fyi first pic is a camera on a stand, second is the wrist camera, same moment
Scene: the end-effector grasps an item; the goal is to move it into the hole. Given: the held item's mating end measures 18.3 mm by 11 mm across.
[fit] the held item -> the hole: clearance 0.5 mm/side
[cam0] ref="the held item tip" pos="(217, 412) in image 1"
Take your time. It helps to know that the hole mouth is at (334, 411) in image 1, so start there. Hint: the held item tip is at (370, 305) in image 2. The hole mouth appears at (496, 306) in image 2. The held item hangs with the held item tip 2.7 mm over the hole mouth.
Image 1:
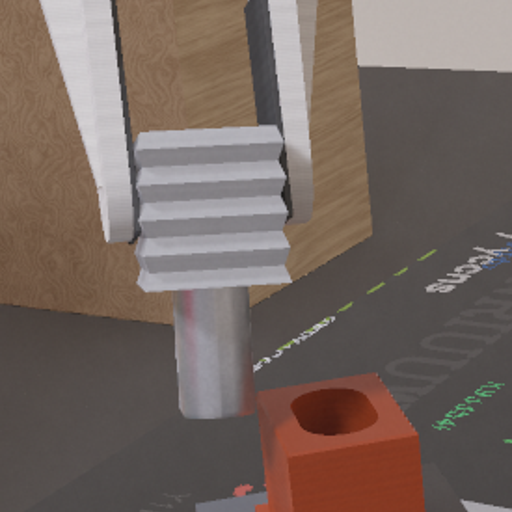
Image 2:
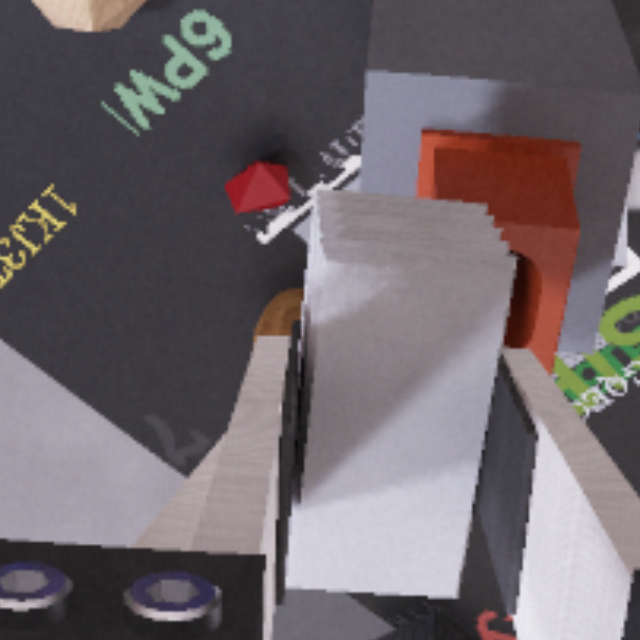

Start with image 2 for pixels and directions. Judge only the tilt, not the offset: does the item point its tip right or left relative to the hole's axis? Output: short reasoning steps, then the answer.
Tip at (370, 305)
30 mm back along its center line: (387, 396)
If it were straight, that would be at (360, 453)
The difference has a component of 28.7 px right
At about 8.54 px/mm, that's 28.7 / 8.54 = 3.4 mm
Its tail end leans asin(3.4 / 30) = 7° that way, so its tip points left
Final answer: Left
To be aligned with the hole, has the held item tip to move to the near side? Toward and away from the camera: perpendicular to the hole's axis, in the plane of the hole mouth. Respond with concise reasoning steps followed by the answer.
Image 2: tip at (370, 305), hole at (496, 306)
Image 1: tip at (217, 412), hole at (334, 411)
Let g be the gap along the axis, d the offset away from image 2's camera, and s the offset to the right in image 2
s ≈ -17.5 mm
In image 2 it looks -1.4 mm out along the axis: 0.59 g + 0.81 d + 0.07 s = -1.4
In image 1 it looks 1.5 mm out along the axis: 0.93 g - 0.36 d + 0.1 s = 1.5
Solving: g = 2.7 mm, d = -2.2 mm
Final answer: No
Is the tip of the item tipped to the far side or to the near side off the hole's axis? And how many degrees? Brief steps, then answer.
If it were straight, the item would be seen about 36° from end-on
It's seen about 21° from end-on
Its tail end leans 36 - 21 = 15° to the near side, so its tip points to the far side
Final answer: Far side, 15°
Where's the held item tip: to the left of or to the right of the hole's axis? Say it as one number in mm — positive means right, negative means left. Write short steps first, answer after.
Tip at (370, 305), hole at (496, 306)
Gap along the axis ≈ 2.7 mm
Pushed straight in, it lands at (371, 294)
Its miss has a component of 124.7 px left
Scale that way ≈ 7.12 px/mm
Offset = 124.7 / 7.12 = 17.5 mm
Final answer: -17.5
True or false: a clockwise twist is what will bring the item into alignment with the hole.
False
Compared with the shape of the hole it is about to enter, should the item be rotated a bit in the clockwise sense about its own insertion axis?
No
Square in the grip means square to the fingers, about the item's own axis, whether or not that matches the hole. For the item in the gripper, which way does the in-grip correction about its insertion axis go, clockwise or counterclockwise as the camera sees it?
counterclockwise
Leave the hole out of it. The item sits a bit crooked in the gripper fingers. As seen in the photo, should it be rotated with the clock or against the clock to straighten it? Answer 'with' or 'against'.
against
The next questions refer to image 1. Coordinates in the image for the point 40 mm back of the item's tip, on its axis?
(200, 146)
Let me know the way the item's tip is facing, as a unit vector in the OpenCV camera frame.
[0.06, 1.00, 0.08]
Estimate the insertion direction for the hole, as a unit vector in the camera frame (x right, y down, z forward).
[0.08, 0.93, 0.35]
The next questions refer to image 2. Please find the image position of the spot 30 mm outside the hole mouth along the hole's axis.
(506, 451)
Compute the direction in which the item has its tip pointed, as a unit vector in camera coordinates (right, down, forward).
[-0.03, -0.41, 0.91]
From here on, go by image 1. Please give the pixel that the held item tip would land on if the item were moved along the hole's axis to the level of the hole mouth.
(219, 428)
